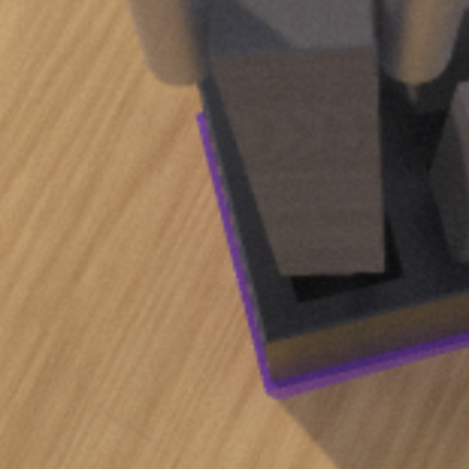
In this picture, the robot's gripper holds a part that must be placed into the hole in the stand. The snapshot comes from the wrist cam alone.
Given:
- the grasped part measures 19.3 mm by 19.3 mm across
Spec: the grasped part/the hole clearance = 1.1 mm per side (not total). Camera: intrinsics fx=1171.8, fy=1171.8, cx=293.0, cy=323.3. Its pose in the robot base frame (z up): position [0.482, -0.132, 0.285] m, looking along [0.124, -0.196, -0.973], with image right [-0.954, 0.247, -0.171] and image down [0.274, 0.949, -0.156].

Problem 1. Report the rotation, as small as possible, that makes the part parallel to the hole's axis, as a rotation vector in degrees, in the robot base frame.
[-4, -3, -1]

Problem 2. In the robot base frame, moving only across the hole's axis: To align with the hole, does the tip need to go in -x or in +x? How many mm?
-x, 1.2 mm

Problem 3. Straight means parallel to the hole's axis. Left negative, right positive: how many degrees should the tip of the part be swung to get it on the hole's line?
-5°

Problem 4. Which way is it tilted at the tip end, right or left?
right

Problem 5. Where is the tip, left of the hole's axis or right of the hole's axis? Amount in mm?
left, 1.3 mm

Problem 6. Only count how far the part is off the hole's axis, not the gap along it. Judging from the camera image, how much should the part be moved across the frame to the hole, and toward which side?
1.3 mm toward the right

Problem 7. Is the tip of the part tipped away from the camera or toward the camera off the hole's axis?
toward

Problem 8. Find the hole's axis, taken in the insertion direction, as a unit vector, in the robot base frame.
[0.17, 0.00, -0.99]

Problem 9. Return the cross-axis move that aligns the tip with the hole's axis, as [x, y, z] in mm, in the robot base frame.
[-1.2, 0.4, -0.2]

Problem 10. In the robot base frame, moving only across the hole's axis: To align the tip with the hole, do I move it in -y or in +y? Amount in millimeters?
+y, 0.4 mm

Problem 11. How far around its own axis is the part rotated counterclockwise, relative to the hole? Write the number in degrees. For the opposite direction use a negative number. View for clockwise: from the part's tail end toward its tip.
-14

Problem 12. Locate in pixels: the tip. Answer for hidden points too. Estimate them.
(331,225)

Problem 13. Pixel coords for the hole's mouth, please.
(337,238)

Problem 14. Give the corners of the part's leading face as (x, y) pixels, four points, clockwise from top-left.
(279,179), (381,175), (384,272), (280,276)

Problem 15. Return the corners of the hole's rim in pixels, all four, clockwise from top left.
(270,200), (376,174), (405,277), (297,304)

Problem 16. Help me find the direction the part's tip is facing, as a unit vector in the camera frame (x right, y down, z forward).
[0.09, 0.26, 0.96]

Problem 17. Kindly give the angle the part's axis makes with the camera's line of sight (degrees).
20°

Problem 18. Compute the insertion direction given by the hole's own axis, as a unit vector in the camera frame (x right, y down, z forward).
[0.01, 0.20, 0.98]

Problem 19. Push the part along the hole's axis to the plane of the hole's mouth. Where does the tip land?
(330,238)

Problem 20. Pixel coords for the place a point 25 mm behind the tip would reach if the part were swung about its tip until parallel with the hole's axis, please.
(334,182)

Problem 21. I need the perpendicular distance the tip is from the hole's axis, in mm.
1.3 mm
